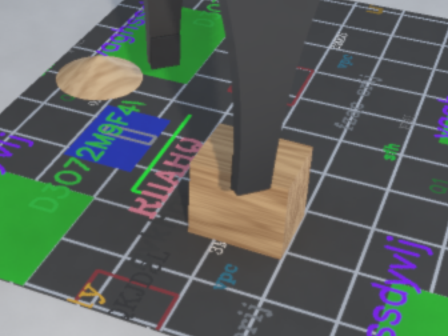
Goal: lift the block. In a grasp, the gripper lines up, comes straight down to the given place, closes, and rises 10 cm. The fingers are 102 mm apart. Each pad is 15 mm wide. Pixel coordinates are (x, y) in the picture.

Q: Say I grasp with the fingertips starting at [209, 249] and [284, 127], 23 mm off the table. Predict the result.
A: It's held firmly, and lifts cleanly.
